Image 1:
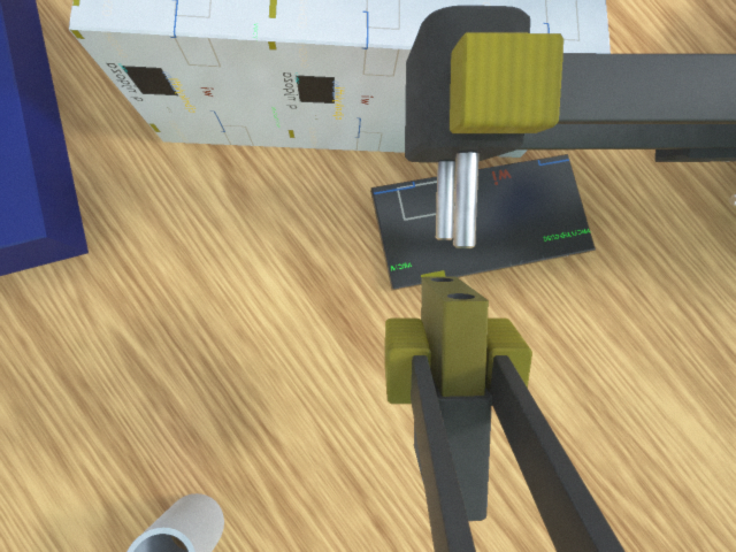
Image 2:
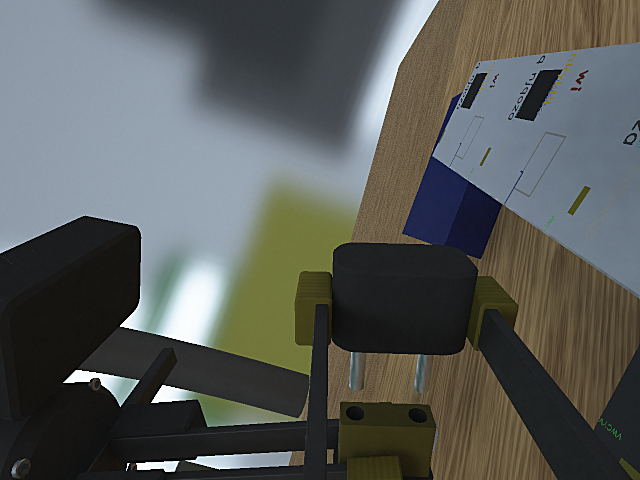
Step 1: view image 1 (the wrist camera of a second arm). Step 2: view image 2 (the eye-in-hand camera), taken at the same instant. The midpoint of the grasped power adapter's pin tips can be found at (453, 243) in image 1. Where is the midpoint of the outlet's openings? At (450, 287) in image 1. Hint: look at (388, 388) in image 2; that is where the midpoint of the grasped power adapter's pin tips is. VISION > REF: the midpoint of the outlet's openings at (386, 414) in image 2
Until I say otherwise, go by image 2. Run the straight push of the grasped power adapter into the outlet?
Yes. It's lined up and straight, so push it straight in.
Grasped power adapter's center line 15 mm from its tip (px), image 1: (455, 174)
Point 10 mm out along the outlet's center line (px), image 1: (451, 243)
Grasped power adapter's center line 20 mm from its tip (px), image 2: (394, 330)
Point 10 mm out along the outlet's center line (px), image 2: (389, 387)
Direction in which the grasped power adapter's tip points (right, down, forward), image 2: [-0.02, 0.94, 0.35]
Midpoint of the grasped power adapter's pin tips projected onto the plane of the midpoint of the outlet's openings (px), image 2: (386, 414)
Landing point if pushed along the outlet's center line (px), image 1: (452, 287)
